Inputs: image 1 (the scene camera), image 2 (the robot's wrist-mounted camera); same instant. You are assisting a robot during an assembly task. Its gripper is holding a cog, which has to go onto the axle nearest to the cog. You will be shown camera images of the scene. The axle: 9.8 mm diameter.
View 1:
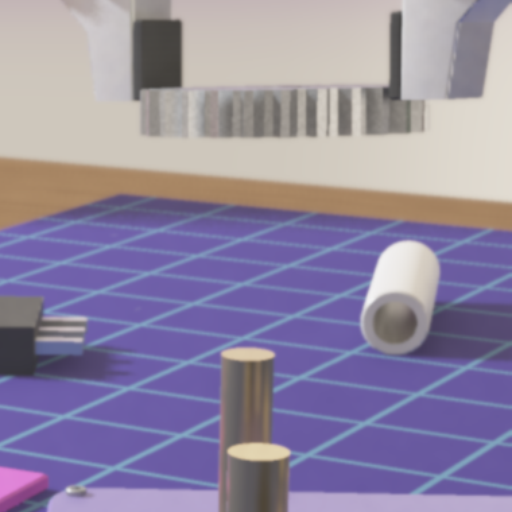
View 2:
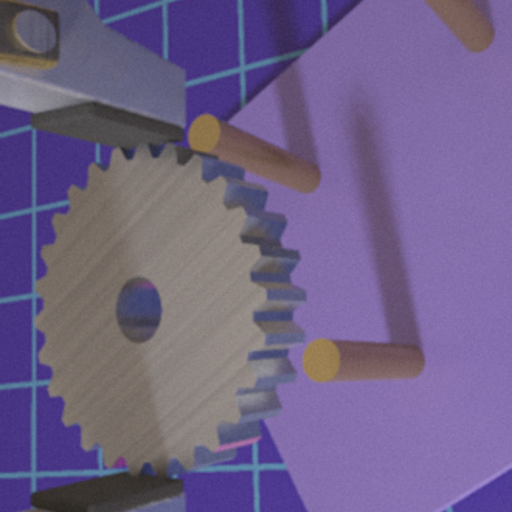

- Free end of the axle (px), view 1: [247, 354]
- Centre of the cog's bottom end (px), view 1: [283, 132]
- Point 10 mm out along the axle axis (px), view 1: [249, 301]
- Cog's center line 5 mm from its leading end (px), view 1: [283, 104]
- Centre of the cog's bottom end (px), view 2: [183, 310]
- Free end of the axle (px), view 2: [320, 360]
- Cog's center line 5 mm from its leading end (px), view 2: [156, 310]
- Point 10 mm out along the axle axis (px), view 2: [292, 360]
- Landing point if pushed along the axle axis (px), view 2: [332, 324]
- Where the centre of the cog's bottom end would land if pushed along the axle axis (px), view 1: [276, 363]
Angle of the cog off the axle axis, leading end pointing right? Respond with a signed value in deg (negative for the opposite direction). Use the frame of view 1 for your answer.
1
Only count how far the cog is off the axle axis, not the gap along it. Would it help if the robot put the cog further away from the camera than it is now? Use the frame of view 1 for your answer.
Yes
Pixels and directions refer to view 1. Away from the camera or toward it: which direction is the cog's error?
Toward the camera.
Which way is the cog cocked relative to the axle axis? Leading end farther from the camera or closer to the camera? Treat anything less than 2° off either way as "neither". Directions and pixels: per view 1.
Closer
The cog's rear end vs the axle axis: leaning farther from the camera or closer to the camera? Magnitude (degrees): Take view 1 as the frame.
6° farther
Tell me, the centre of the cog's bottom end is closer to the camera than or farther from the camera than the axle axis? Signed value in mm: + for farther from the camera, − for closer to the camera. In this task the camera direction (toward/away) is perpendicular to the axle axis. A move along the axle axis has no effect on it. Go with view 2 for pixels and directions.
-2.3
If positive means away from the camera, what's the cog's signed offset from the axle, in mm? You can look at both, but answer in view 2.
-2.3 mm
